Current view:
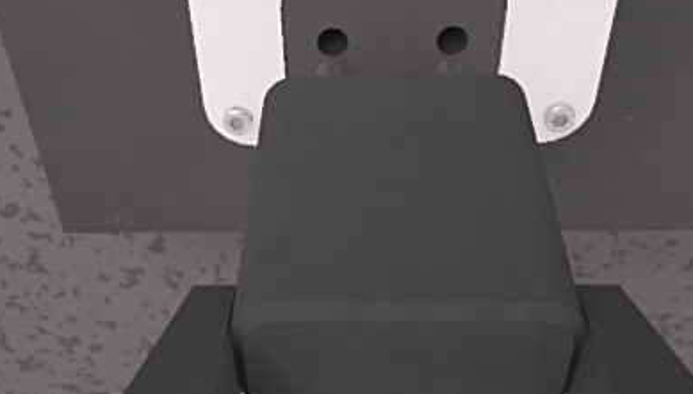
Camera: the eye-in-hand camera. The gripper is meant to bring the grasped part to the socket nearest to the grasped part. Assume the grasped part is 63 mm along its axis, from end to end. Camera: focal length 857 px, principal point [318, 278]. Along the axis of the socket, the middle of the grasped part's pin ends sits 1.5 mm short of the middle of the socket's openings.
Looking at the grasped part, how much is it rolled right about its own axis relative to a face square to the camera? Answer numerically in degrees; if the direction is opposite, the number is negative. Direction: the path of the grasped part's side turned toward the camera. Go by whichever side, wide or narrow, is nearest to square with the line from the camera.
4

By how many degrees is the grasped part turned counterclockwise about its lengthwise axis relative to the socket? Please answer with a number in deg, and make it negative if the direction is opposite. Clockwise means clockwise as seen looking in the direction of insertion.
0

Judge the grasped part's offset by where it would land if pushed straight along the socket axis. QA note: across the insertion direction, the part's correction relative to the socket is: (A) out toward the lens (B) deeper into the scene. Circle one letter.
A

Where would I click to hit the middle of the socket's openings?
[392, 41]

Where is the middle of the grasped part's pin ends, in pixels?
[389, 70]

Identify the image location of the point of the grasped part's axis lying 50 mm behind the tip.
[401, 288]

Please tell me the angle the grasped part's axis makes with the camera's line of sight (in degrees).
30°

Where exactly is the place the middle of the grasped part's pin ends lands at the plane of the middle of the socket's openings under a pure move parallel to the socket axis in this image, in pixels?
[389, 65]

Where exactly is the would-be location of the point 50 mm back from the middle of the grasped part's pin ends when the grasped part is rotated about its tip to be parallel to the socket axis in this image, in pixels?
[401, 288]

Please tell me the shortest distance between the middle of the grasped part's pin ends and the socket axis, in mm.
4.3 mm
